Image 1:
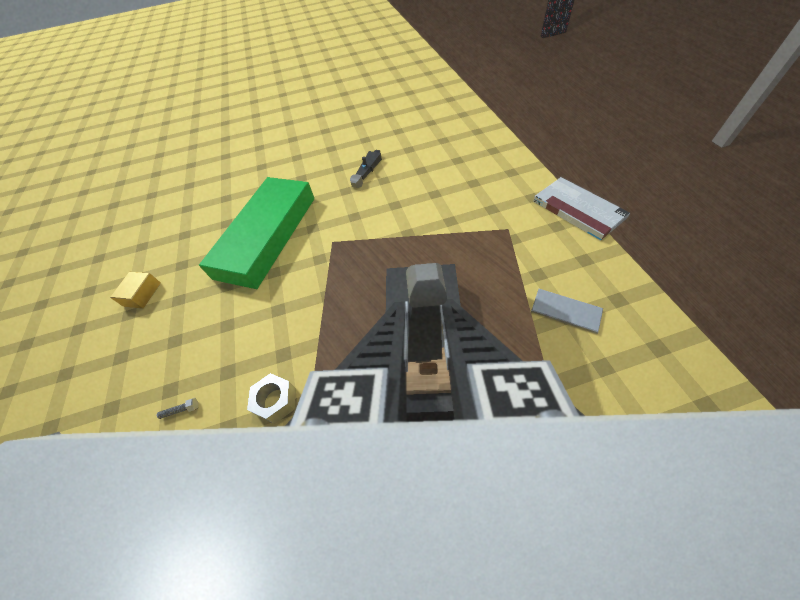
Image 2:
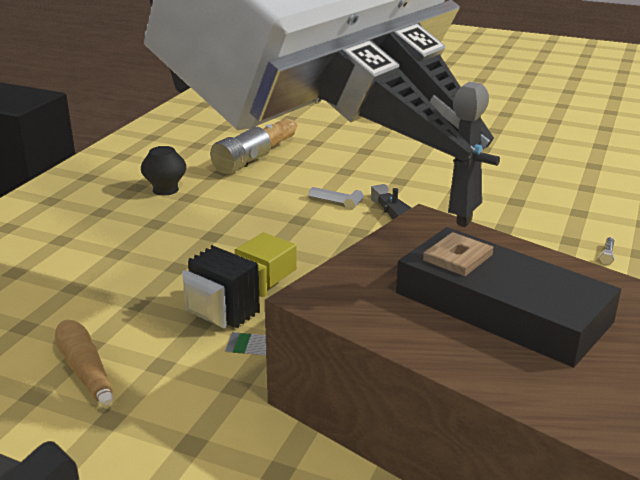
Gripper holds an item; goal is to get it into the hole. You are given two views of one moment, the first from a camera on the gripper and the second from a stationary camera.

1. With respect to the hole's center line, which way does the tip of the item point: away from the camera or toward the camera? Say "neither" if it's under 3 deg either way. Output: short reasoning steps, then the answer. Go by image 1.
Tip at [422, 358]
50 mm back along its center line: [425, 292]
If it were straight, that would be at [416, 289]
The difference has a component of 2.6 px toward the camera
At about 2.78 px/mm, that's 2.6 / 2.78 = 0.9 mm
Its top leans asin(0.9 / 50) = 1° that way, so its tip points away from the camera
Answer: neither
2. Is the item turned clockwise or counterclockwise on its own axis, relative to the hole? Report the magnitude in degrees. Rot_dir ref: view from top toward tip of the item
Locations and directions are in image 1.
Counterclockwise, 4 deg
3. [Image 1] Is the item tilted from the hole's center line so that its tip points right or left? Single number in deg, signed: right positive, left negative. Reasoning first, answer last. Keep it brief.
Tip at [422, 358]
50 mm back along its center line: [425, 292]
If it were straight, that would be at [416, 289]
The difference has a component of 8.7 px right
At about 3.4 px/mm, that's 8.7 / 3.4 = 2.6 mm
Its top leans asin(2.6 / 50) = 3° that way, so its tip points left
Answer: -3
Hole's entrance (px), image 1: [428, 368]
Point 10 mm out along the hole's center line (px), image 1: [428, 359]
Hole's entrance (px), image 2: [458, 248]
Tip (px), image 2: [464, 223]
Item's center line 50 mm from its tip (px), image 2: [470, 109]
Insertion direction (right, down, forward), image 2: [-0.01, 0.87, 0.49]
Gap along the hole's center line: 11.1 mm
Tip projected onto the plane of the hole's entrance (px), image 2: [461, 246]
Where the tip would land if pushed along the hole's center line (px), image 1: [423, 368]
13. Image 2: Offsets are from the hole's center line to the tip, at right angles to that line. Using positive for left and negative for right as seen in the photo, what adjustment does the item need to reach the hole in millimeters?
+1.1 mm
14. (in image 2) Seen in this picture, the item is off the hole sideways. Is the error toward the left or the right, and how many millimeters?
Toward the right, 1.1 mm
